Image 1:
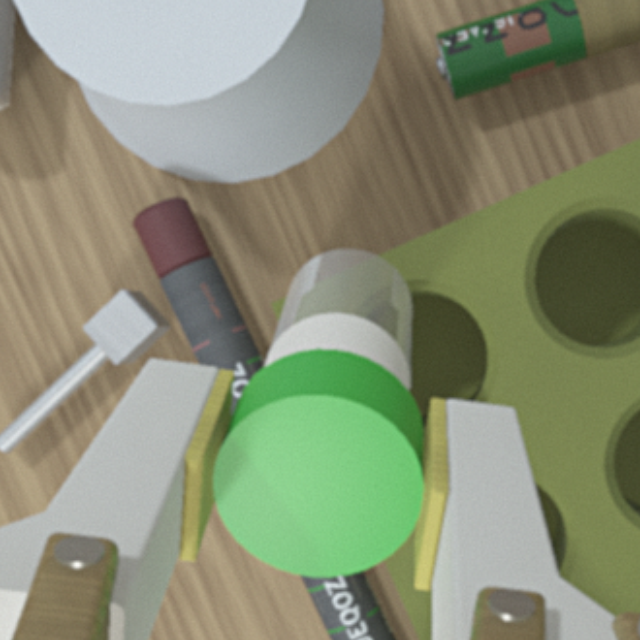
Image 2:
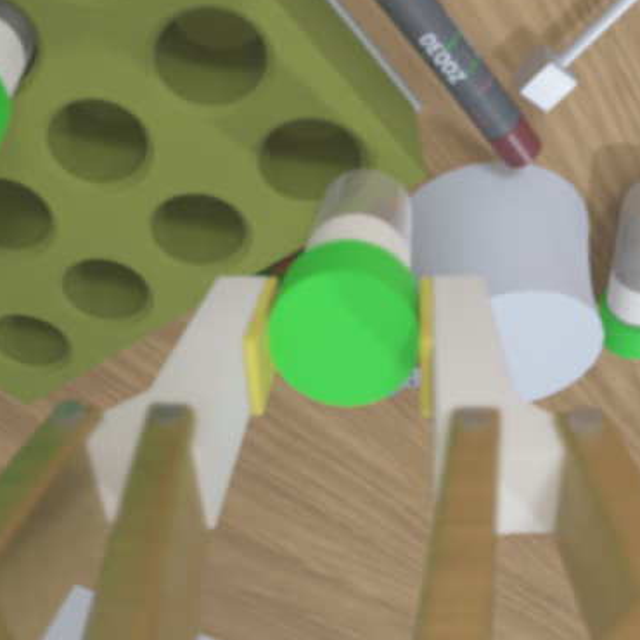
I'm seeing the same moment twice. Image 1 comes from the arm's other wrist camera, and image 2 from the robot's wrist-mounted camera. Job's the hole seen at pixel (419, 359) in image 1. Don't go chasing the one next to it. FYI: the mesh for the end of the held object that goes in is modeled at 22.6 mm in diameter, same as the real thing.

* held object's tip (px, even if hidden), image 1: (349,306)
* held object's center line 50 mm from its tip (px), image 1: (328,434)
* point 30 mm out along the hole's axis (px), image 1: (408,364)
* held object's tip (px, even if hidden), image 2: (366,211)
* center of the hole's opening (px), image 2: (309,166)
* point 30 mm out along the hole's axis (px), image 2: (310,250)
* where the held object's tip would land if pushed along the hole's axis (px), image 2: (364,187)
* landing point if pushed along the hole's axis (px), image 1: (355,307)
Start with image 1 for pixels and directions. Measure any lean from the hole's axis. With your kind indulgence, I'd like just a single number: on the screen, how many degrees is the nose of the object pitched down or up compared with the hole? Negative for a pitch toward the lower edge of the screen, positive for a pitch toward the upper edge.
+22°
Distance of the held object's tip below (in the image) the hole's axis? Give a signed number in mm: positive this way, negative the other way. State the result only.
-10
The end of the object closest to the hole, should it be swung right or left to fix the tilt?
It should be swung right.
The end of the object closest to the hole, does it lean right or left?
It leans left.
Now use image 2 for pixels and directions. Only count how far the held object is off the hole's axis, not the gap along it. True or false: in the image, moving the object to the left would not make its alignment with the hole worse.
True
